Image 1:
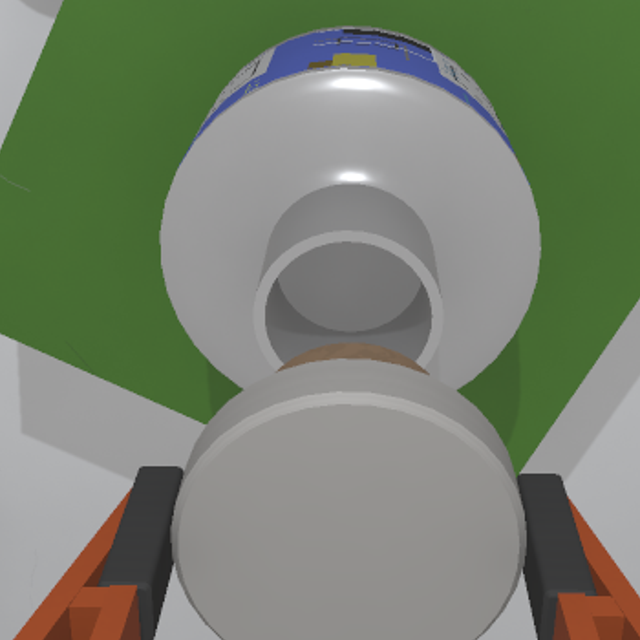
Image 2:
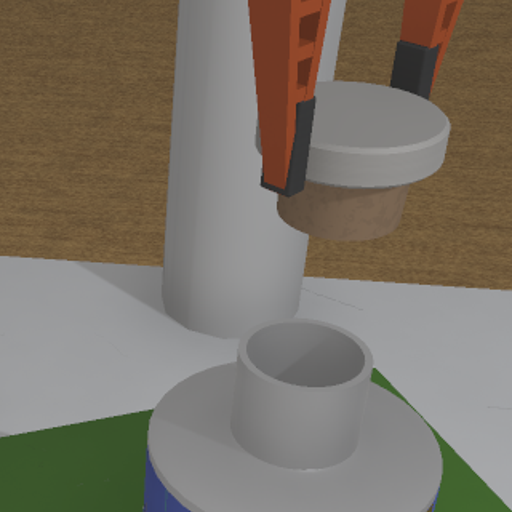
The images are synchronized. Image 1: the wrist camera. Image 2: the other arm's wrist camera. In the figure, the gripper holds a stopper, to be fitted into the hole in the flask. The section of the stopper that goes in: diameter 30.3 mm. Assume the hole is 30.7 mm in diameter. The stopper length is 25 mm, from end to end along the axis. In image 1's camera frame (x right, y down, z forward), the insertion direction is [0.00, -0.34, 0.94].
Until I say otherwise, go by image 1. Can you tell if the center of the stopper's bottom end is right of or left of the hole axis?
Right
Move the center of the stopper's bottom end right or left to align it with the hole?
Left
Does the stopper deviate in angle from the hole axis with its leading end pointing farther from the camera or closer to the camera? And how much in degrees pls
0°
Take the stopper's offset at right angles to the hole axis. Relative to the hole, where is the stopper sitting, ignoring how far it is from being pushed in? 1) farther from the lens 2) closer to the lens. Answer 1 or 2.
2
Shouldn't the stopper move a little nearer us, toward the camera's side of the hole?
No
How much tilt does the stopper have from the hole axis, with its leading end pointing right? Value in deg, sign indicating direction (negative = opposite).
0
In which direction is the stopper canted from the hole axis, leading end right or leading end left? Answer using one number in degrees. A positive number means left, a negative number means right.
0
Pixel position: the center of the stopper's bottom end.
(351,432)
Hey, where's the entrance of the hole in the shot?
(348,318)
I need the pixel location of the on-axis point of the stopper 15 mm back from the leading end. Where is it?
(350,498)
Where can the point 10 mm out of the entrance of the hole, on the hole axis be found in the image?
(347,345)
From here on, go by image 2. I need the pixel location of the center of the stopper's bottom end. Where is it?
(337,212)
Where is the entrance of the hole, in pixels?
(305,353)
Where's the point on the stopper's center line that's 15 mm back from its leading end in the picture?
(346,154)
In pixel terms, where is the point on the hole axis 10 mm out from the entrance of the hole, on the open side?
(309,321)
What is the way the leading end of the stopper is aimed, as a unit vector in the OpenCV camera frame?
[0.01, 0.83, 0.55]
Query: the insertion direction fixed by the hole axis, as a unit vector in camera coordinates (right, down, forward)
[0.01, 0.83, 0.55]
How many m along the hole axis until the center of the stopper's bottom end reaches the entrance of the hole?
0.0428 m
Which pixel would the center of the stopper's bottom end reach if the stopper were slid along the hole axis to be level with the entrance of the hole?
(315,360)
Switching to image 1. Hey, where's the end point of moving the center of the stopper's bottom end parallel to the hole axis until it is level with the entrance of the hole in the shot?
(354,300)
